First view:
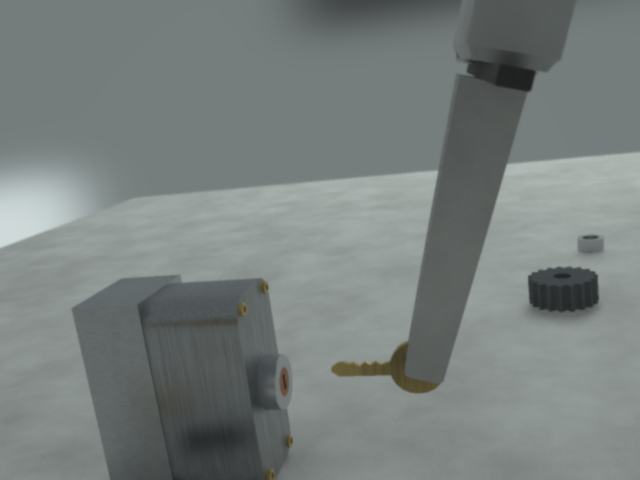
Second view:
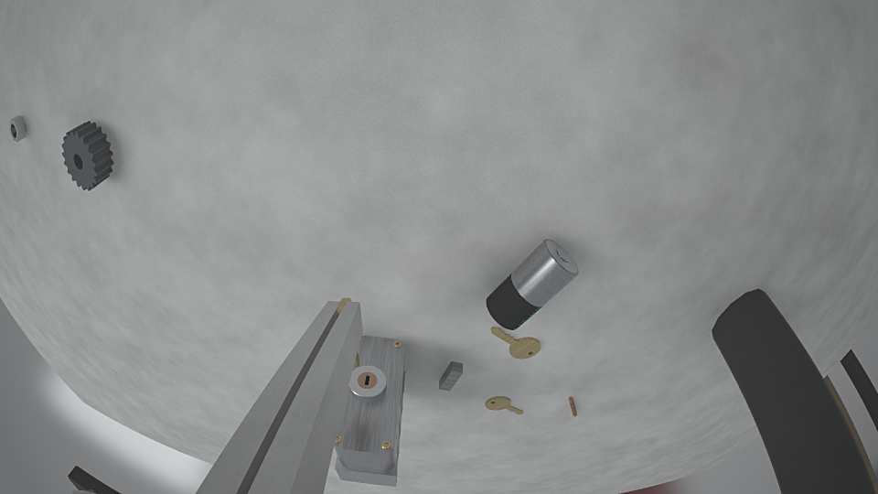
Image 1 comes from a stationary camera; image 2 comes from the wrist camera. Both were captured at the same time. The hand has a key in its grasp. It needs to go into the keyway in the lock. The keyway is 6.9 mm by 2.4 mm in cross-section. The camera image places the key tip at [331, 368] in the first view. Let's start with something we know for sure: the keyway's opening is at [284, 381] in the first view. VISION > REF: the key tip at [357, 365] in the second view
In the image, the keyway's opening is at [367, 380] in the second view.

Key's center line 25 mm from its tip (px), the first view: [391, 367]
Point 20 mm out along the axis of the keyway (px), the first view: [329, 380]
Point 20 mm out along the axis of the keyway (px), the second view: [365, 362]
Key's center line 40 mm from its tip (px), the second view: [344, 315]
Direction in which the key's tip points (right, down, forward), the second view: [0.00, 0.84, 0.55]
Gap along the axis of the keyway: 20.5 mm
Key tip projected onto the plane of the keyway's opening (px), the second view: [360, 384]
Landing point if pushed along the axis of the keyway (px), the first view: [285, 370]
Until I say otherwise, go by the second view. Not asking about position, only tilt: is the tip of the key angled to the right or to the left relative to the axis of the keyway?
Right
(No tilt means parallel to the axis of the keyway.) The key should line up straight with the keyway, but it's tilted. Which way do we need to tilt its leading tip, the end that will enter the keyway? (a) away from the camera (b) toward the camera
a
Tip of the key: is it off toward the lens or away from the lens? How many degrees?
Toward the lens, 3.9°
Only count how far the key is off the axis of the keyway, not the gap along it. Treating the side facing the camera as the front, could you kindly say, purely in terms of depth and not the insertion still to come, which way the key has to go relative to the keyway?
Toward the back
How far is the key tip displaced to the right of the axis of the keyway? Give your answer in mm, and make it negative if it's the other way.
-4.7
